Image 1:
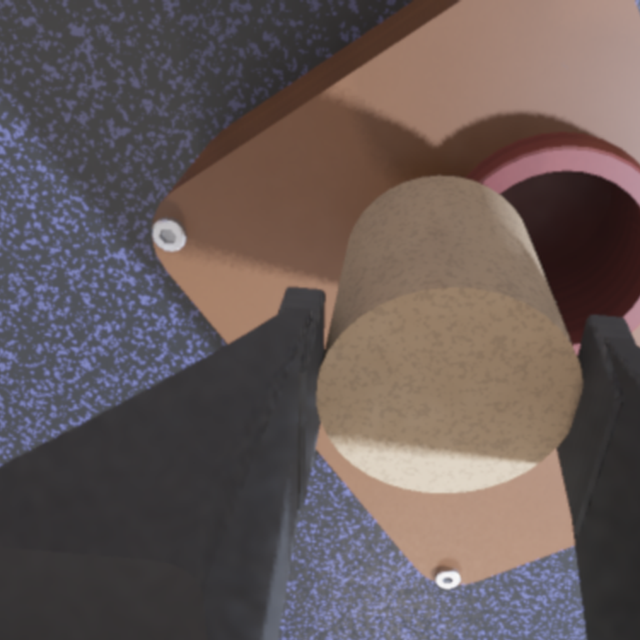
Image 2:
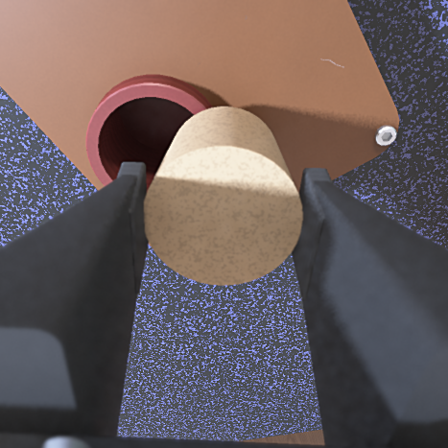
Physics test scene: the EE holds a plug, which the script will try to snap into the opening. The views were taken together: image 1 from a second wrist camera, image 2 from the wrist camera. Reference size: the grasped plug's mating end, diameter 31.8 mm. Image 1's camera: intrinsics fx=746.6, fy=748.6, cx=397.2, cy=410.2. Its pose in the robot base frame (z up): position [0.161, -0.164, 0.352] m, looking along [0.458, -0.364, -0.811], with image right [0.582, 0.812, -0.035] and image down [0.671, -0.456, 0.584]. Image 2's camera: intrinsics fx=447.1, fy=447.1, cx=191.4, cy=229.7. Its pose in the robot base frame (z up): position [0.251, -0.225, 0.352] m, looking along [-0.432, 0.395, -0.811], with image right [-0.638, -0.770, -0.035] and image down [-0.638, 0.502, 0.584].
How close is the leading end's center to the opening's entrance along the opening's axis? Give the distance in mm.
4 mm

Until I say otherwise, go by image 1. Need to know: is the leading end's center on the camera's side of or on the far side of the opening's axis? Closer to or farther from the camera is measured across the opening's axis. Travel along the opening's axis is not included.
camera's side

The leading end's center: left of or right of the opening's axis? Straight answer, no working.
left

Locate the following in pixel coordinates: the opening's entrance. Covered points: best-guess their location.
(555, 266)

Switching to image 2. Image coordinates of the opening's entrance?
(154, 152)

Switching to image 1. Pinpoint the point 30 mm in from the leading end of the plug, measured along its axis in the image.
(446, 379)

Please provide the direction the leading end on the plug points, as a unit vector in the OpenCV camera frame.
[0.00, -0.65, 0.76]

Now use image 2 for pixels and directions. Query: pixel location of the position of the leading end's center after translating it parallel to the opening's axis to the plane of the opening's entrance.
(223, 154)

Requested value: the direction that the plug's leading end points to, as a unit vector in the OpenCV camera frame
[0.08, -0.51, 0.86]

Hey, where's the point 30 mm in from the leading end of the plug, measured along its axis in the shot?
(221, 211)

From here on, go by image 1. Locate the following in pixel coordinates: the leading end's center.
(437, 264)

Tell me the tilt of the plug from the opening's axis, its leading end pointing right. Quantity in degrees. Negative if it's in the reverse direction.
-1

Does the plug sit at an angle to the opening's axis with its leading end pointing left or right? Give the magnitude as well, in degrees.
left, 1 deg

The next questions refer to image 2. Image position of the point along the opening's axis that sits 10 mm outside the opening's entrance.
(150, 168)

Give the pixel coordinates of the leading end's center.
(223, 160)

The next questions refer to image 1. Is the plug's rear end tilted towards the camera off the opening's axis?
no

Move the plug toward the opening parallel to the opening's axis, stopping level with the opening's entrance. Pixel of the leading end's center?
(437, 254)
